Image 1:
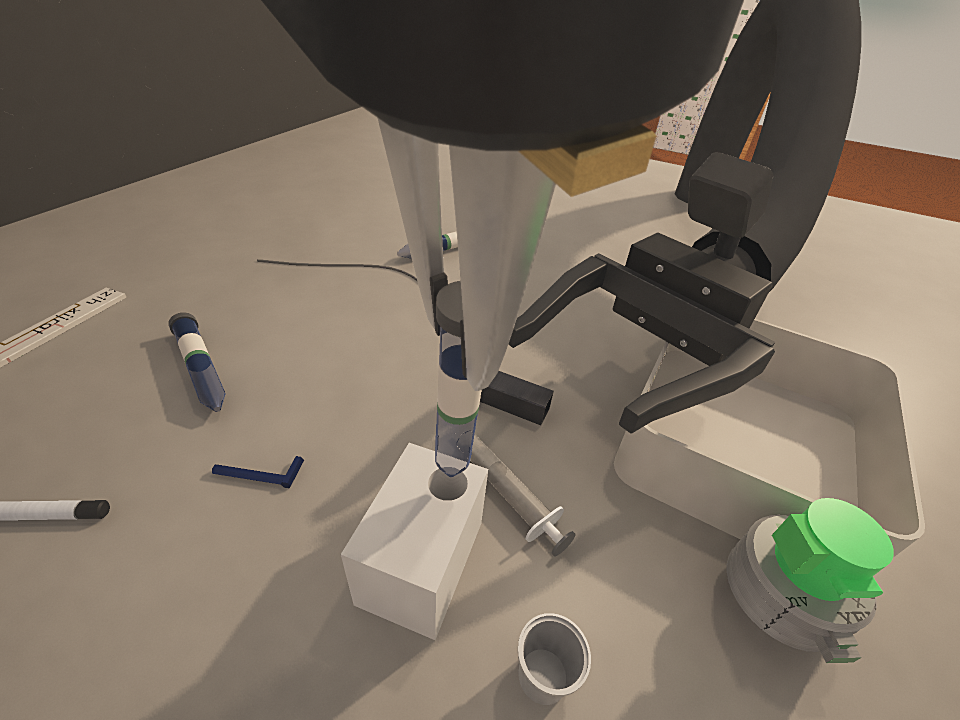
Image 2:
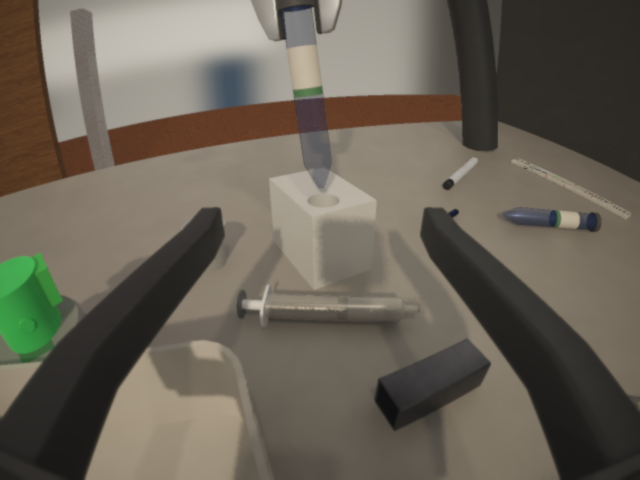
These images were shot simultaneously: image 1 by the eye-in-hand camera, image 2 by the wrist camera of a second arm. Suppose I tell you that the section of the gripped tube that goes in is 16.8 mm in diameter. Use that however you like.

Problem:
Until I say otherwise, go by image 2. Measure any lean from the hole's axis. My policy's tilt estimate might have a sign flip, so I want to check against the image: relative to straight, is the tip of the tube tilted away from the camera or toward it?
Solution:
The tip is tilted toward the camera.
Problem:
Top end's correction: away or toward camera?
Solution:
toward
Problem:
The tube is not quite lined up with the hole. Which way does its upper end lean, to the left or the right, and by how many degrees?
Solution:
To the left, 7°
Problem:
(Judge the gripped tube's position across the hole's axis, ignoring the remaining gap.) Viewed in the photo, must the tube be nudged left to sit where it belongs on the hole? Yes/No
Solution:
No
